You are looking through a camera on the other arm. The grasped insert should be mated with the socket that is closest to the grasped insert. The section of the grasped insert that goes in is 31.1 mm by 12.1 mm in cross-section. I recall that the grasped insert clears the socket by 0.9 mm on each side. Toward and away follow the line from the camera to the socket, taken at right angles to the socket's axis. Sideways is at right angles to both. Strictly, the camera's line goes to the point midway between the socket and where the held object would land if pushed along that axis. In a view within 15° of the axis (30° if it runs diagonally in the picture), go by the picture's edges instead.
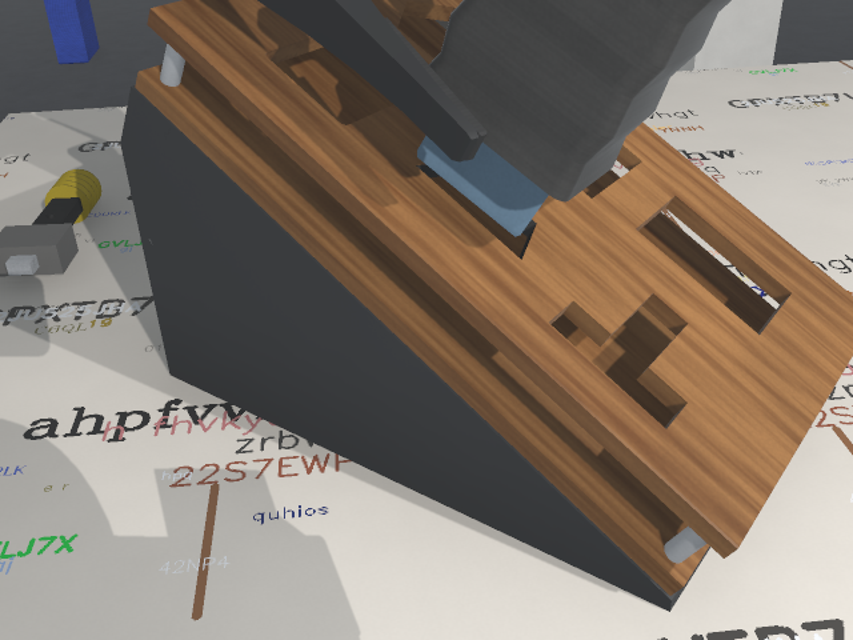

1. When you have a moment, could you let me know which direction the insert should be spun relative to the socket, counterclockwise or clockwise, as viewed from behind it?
Clockwise
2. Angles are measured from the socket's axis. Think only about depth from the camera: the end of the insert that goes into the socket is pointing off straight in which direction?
Toward the camera
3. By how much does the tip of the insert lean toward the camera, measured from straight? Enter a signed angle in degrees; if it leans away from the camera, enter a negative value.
11°
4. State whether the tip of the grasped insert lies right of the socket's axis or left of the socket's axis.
Left
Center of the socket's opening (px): [484, 201]
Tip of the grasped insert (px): [476, 190]
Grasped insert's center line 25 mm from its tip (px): [532, 104]
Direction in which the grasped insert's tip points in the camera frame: [-0.47, 0.68, 0.56]
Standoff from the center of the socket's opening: 1 mm
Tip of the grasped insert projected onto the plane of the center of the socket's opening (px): [473, 194]
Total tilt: 11 deg
